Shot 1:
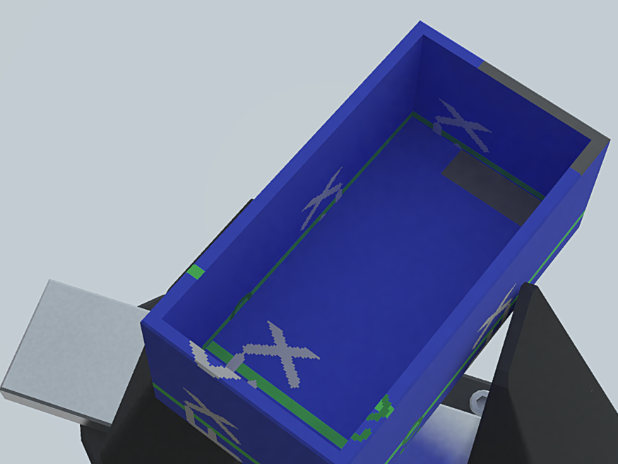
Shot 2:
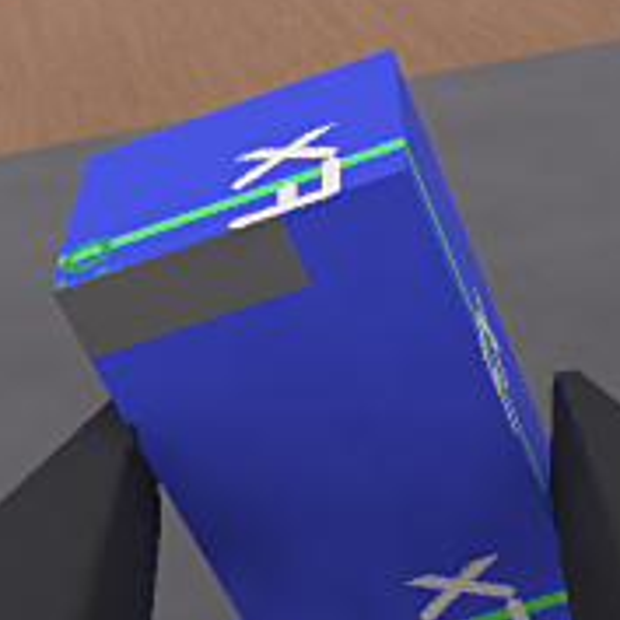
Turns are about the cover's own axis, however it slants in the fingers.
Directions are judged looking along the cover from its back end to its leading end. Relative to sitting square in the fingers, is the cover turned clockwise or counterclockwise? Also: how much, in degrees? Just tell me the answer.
counterclockwise, 19°
